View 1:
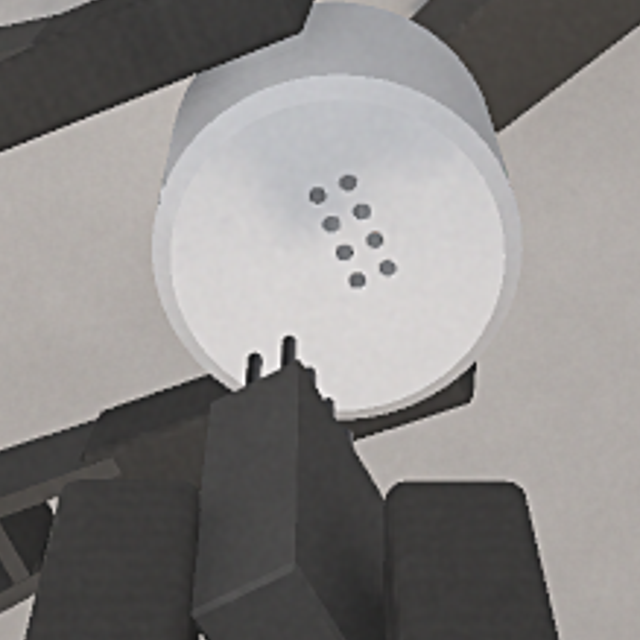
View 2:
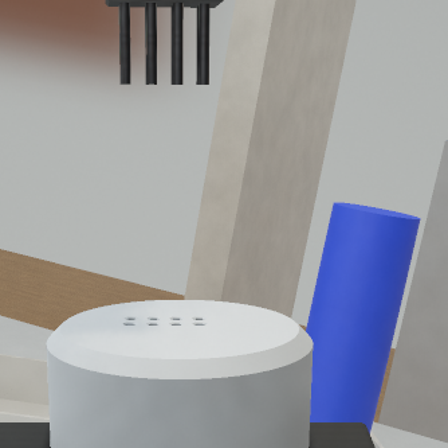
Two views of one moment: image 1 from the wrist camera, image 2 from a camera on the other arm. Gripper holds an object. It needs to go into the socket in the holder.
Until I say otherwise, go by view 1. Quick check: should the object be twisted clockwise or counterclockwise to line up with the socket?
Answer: clockwise
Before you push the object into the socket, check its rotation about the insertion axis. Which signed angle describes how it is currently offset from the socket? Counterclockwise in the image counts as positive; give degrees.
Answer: +5°
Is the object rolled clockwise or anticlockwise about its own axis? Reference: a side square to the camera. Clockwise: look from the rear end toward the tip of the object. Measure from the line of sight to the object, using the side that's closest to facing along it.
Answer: Anticlockwise
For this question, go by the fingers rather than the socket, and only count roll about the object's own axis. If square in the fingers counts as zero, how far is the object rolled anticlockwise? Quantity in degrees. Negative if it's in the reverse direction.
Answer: 29
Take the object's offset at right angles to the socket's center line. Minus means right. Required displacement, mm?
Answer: -4.1 mm
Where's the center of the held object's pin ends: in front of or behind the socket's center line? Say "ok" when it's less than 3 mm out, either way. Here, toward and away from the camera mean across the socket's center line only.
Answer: ok
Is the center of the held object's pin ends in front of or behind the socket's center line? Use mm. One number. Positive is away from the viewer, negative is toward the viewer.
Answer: 1.7
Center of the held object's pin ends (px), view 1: [300, 397]
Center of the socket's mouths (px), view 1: [353, 233]
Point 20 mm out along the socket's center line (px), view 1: [360, 339]
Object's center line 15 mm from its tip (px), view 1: [298, 512]
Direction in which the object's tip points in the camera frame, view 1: [0.00, -0.39, 0.92]
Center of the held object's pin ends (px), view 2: [164, 84]
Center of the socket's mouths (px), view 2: [165, 321]
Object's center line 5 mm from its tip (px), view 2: [163, 30]
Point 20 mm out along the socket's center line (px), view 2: [164, 135]
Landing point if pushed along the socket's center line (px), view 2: [165, 331]
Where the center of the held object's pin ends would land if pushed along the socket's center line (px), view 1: [300, 256]
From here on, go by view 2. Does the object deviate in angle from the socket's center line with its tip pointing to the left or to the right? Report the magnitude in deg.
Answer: 0 degrees
